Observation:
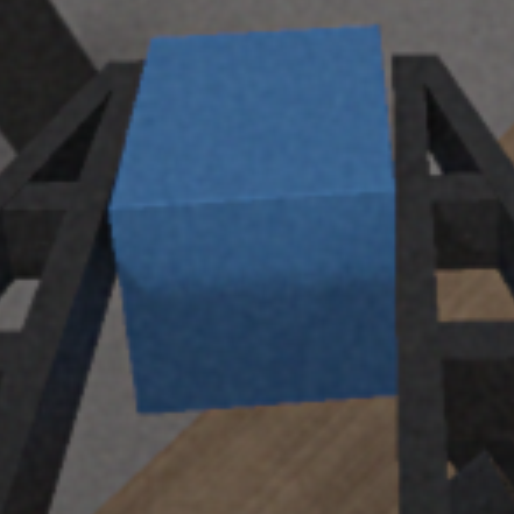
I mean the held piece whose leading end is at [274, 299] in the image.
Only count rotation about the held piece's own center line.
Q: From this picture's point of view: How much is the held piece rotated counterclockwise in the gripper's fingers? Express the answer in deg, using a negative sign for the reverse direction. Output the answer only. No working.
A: 3
